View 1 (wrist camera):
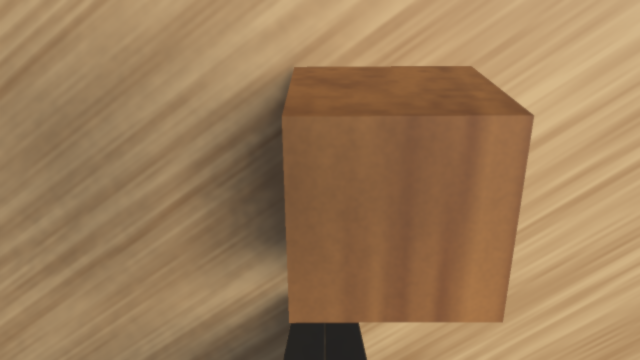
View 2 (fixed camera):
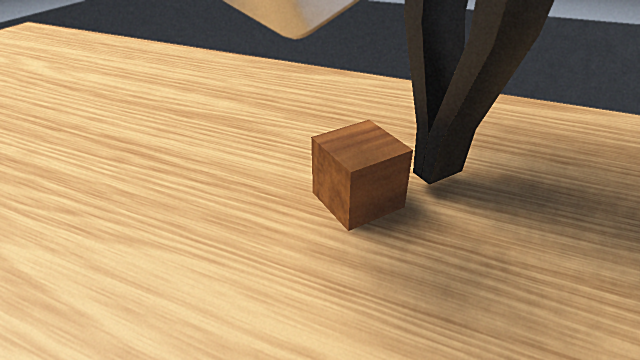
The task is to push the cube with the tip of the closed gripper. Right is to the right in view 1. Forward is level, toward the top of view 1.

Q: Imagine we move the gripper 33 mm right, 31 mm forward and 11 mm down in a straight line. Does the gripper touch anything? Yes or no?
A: Yes
